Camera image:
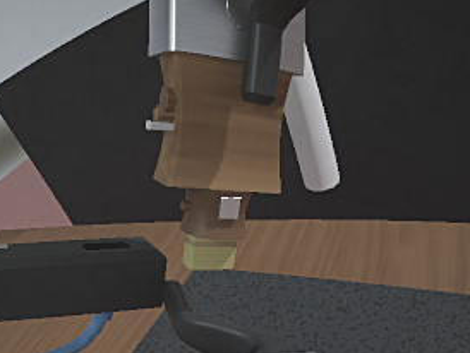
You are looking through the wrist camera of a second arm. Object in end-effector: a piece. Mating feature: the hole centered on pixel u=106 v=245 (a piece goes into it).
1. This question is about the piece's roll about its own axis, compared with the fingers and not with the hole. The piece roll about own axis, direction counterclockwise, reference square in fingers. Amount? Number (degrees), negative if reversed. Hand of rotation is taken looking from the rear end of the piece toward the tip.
0
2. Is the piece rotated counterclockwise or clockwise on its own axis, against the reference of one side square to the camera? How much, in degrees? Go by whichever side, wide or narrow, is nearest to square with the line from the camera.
27° counterclockwise
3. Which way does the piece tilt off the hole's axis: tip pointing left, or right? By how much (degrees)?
1° left
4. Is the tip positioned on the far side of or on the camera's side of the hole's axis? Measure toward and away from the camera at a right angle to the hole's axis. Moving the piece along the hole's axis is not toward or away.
camera's side
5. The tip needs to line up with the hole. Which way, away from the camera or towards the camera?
away
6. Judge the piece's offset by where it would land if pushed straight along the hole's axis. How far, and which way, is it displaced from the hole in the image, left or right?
30.1 mm right
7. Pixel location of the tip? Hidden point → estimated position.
[207, 265]
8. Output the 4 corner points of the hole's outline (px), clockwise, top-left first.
[81, 244], [125, 241], [131, 247], [85, 250]
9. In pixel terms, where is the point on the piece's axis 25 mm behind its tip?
[219, 174]
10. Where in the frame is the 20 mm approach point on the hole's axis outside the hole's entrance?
[108, 182]
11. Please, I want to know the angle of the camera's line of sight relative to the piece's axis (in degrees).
70
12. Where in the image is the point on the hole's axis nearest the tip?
[106, 240]
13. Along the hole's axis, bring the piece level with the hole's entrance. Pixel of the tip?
[207, 271]
